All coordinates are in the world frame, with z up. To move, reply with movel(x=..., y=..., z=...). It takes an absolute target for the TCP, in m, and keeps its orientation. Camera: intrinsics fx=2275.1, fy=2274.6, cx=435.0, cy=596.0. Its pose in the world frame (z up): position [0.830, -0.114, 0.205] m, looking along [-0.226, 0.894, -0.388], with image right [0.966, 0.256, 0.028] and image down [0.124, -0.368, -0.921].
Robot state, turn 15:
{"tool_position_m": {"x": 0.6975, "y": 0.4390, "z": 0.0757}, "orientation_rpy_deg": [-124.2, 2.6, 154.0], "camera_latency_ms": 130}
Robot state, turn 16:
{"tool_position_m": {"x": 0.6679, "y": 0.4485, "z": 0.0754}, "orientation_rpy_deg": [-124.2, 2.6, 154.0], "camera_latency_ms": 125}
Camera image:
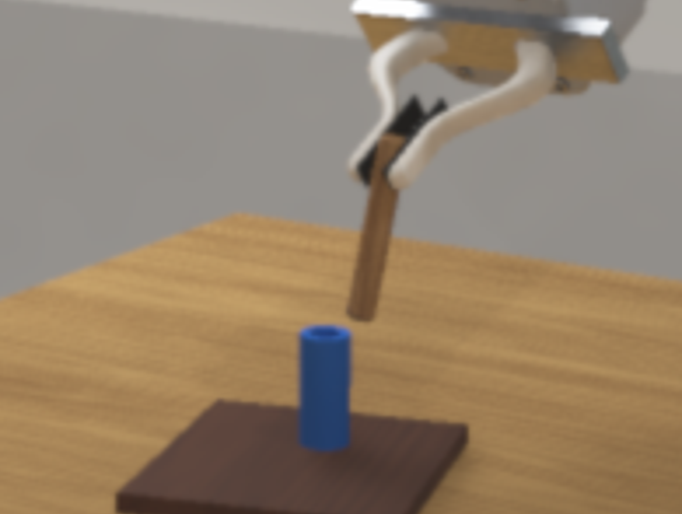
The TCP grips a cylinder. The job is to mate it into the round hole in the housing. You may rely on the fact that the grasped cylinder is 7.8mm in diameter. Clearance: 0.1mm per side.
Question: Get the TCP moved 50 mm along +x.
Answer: movel(x=0.7179, y=0.4485, z=0.0754)
